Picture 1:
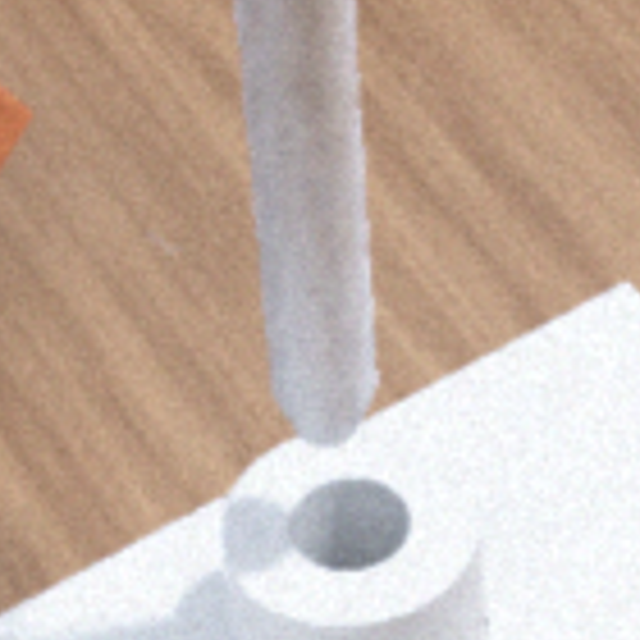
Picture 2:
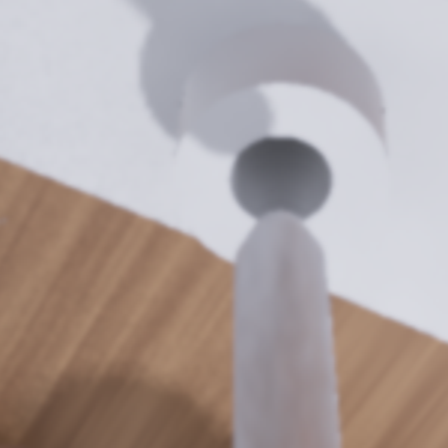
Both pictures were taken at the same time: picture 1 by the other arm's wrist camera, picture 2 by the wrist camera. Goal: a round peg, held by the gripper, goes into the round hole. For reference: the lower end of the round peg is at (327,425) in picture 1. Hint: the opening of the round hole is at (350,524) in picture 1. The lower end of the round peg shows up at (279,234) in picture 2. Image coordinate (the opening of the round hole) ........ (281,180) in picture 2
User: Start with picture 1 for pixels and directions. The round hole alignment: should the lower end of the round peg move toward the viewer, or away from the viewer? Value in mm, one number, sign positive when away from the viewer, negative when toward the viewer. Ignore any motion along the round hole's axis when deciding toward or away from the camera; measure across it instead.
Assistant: -0.5
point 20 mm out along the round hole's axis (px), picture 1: (325,320)
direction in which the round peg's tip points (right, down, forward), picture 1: [-0.05, 0.64, 0.76]
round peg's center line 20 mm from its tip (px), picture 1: (309,202)
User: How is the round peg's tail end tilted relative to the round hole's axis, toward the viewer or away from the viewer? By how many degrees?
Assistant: 1 degree away
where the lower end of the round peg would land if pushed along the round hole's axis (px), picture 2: (280,171)
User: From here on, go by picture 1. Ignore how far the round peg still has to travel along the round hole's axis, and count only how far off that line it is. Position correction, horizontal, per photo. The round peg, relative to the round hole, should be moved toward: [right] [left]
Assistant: Right
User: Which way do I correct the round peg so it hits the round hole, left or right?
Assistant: right
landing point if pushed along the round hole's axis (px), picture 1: (339,520)
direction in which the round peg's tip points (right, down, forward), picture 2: [-0.03, -0.64, 0.76]
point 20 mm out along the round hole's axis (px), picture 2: (277,320)
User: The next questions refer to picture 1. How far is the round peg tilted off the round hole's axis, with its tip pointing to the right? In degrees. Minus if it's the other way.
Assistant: -2
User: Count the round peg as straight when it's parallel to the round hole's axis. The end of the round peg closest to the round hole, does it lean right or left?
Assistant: It leans left.
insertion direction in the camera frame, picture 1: [-0.02, 0.63, 0.78]
